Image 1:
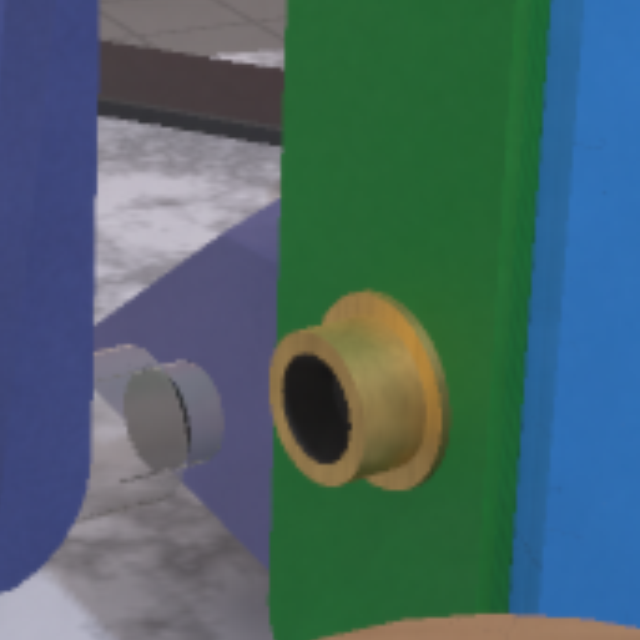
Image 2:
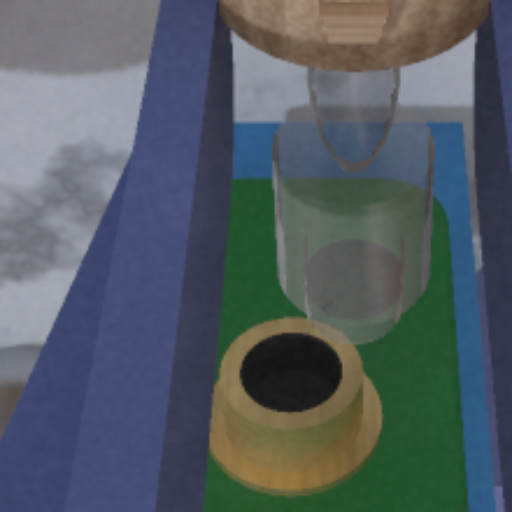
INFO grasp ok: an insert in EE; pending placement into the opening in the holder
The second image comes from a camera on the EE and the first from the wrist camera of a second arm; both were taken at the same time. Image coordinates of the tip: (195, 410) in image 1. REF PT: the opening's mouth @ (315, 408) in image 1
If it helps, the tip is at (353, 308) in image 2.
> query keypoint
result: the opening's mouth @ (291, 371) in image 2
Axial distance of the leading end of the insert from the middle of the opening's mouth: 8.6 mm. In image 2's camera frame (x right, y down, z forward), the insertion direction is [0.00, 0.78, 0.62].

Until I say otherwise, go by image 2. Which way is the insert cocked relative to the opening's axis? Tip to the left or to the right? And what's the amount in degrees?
0°

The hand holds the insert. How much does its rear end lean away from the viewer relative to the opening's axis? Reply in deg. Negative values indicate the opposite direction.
-2

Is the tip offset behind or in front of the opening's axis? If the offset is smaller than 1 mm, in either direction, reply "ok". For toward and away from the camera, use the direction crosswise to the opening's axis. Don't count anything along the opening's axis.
ok

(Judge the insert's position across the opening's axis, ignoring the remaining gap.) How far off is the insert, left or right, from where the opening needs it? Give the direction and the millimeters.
6.1 mm right
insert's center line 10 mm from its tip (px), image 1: (99, 433)
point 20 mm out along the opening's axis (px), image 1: (124, 461)
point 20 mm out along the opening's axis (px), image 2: (285, 225)
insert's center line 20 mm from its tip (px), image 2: (353, 155)
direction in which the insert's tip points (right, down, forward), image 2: [0.00, 0.76, 0.64]
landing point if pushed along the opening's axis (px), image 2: (353, 367)
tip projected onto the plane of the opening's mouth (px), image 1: (274, 389)
